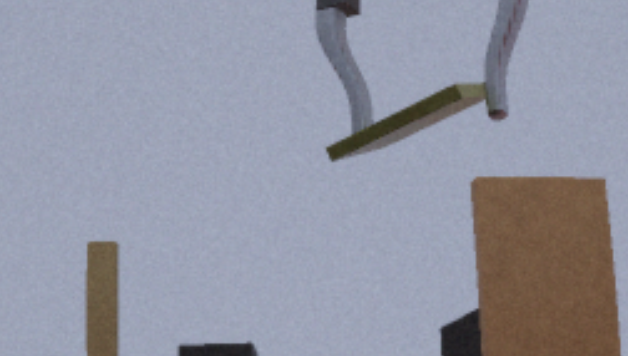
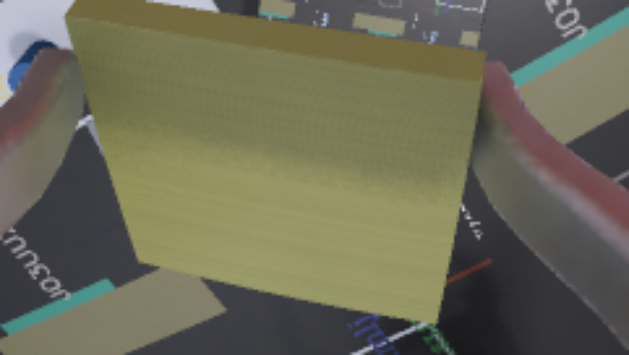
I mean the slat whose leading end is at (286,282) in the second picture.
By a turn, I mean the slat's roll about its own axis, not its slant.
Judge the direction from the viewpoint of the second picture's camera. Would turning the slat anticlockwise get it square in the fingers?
Yes

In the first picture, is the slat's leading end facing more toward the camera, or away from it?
Toward
